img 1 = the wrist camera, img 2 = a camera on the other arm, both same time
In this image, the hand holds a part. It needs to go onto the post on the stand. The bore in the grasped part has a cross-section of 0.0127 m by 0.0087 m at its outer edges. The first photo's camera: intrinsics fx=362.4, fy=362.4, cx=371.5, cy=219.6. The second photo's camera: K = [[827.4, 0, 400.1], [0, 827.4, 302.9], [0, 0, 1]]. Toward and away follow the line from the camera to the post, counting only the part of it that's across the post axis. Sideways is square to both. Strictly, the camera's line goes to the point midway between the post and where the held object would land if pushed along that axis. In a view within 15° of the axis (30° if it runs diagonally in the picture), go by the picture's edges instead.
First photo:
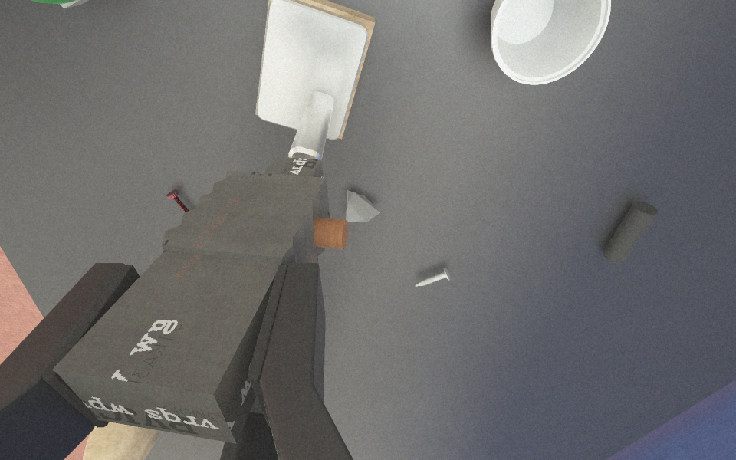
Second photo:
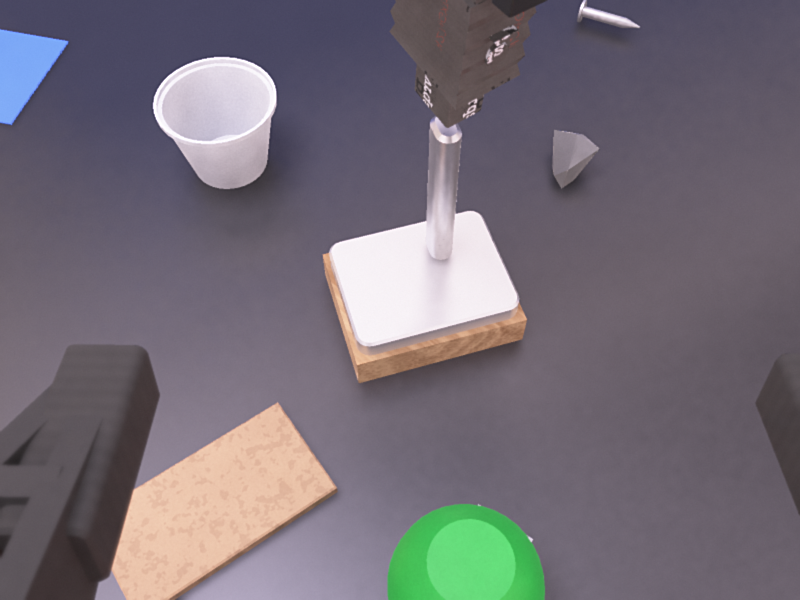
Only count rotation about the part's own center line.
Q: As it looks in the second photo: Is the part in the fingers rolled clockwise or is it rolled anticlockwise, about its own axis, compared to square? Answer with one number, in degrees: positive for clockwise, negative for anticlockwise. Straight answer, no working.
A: 0

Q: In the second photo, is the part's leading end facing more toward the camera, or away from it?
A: Away
